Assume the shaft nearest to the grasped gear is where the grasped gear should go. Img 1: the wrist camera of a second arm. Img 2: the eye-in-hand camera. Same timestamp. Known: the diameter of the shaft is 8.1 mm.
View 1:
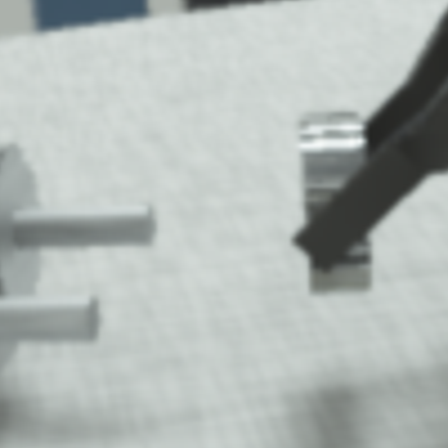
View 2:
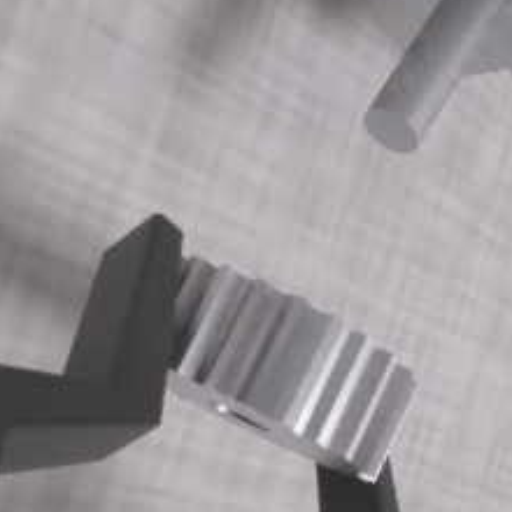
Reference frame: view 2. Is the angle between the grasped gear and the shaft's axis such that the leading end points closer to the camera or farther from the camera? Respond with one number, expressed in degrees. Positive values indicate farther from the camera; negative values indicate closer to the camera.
-5
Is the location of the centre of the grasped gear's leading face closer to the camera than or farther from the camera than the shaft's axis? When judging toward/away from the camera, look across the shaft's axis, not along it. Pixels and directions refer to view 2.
closer
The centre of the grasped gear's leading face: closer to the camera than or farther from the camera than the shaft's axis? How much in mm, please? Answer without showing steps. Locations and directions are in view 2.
2.3 mm closer
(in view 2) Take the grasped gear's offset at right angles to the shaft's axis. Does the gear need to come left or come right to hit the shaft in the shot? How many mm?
Left, 1.7 mm
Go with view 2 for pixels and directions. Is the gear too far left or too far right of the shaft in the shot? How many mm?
Right, 1.7 mm
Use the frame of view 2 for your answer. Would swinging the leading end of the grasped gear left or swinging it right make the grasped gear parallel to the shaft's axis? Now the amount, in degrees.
6° right
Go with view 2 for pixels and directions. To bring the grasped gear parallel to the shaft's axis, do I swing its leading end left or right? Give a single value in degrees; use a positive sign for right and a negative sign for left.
+6
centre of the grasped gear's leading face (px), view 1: [304, 205]
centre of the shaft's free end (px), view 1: [151, 224]
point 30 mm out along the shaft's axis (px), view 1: [302, 219]
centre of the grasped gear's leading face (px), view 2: [281, 326]
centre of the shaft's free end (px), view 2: [390, 131]
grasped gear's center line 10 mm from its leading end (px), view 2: [243, 402]
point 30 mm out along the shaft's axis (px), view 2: [268, 319]
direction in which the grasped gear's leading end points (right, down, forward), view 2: [0.44, -0.89, 0.13]
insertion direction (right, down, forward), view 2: [0.53, -0.82, 0.23]
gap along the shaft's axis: 30.5 mm
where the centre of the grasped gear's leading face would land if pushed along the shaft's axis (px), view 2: [407, 130]
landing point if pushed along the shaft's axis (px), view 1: [150, 211]
